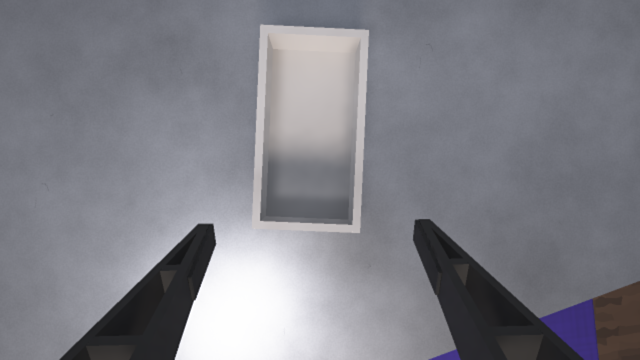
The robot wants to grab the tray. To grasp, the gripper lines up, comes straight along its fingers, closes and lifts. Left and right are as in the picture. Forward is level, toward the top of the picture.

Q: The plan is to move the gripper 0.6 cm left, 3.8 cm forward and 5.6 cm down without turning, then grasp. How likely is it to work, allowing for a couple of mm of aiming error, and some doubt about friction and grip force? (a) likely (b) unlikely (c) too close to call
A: a
